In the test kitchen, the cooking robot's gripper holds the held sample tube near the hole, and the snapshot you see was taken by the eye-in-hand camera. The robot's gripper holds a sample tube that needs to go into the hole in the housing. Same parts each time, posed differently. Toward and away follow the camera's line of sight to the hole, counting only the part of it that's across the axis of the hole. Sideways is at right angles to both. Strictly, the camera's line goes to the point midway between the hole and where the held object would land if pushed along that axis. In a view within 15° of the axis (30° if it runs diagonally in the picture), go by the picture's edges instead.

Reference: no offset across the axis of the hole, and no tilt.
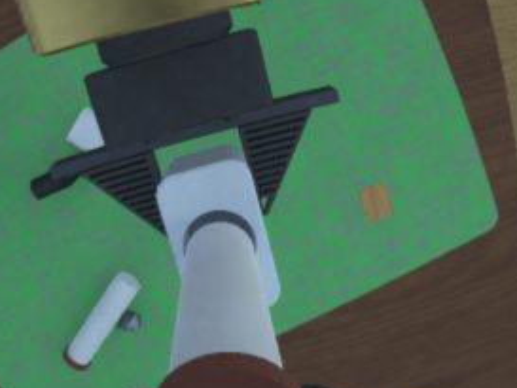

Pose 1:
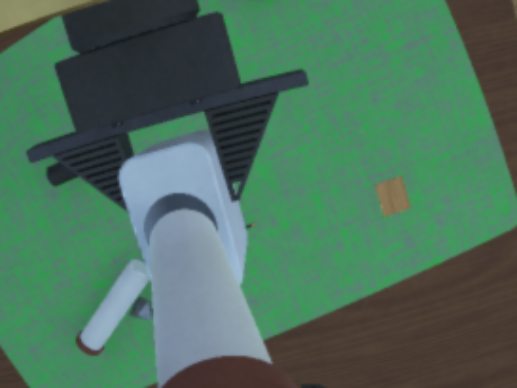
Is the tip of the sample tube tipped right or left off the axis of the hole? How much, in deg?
Left, 13°

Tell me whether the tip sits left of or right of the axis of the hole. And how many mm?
Right, 3.5 mm

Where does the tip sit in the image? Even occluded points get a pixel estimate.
(184, 241)

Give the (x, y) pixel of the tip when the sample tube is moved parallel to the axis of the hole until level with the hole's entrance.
(188, 232)

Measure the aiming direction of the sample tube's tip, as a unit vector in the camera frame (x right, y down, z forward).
[-0.19, -0.35, 0.92]
